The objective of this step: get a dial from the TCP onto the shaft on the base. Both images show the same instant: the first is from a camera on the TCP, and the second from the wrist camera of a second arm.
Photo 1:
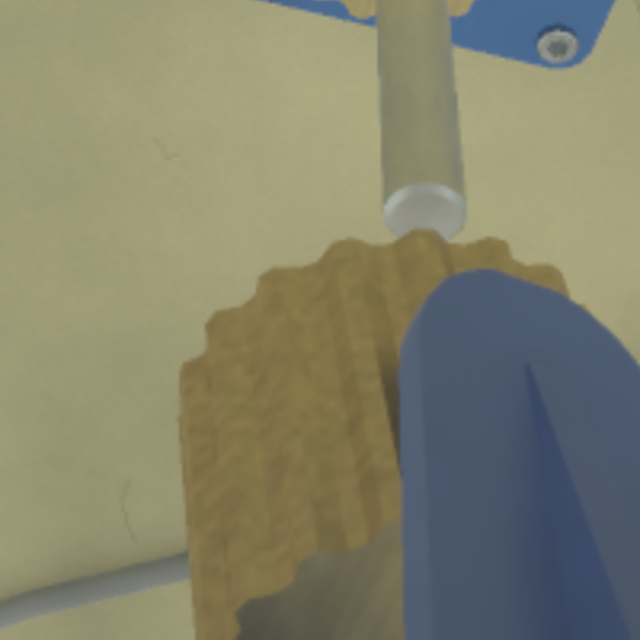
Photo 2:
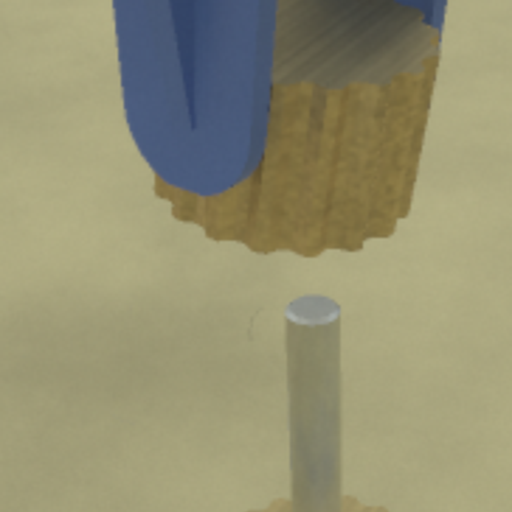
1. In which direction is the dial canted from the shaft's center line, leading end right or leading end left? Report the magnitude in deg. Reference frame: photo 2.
8° left
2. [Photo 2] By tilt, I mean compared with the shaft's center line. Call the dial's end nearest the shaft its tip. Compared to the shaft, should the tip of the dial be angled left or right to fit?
Right.
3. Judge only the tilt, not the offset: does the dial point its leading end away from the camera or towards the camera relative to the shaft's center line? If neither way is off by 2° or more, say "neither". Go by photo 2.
Away
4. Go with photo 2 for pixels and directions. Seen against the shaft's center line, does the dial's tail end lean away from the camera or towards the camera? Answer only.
Towards
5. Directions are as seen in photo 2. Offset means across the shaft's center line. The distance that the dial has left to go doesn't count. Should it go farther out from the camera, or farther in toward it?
Farther in toward the camera, 1.7 mm.
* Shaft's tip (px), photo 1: (425, 219)
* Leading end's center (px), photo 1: (387, 379)
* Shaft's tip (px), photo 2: (312, 306)
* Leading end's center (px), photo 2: (281, 185)
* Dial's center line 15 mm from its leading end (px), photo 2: (295, 79)
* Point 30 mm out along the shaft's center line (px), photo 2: (307, 98)
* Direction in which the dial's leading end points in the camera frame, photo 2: [-0.10, 0.78, 0.62]
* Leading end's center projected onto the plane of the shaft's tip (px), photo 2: (286, 300)
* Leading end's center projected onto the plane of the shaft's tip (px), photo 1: (382, 211)
